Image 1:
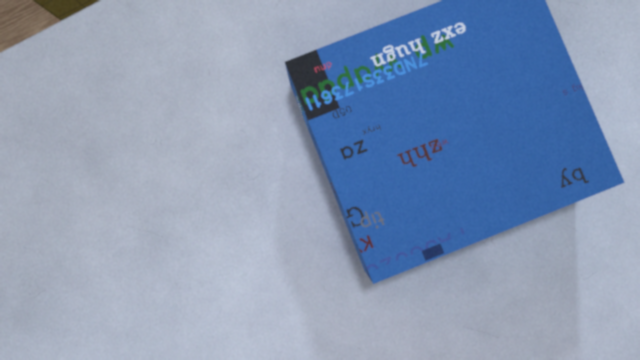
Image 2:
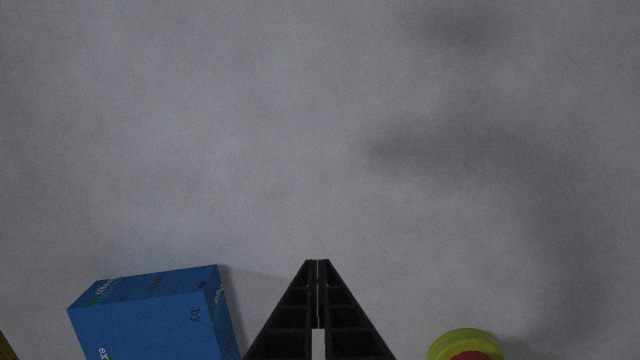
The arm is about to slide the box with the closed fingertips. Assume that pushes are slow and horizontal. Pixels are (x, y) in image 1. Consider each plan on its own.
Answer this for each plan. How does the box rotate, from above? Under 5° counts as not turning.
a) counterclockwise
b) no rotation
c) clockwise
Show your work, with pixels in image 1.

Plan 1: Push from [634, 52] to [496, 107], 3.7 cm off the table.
Center of mass: [441, 129]
The line of the push goes through the center of mass.
That leaves almost no lever to turn it.
Answer: b

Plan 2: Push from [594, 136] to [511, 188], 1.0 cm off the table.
Center of mass: [441, 129]
Looking along the push, its line passes 5.7 cm left of the center of mass.
Pushing on the left turns it clockwise.
Answer: c

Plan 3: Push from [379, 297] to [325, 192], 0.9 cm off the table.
Center of mass: [441, 129]
Looking along the push, its line passes 8.3 cm left of the center of mass.
Pushing on the left turns it clockwise.
Answer: c
